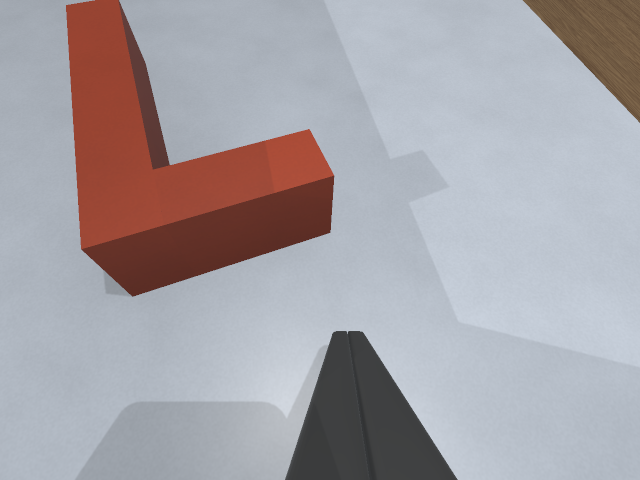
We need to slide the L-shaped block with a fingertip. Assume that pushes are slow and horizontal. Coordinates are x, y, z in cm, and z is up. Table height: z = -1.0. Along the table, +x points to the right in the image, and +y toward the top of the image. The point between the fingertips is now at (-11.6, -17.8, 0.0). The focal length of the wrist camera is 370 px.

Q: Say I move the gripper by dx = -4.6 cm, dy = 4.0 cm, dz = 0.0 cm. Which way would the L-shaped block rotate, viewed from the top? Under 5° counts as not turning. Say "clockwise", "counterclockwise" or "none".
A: none
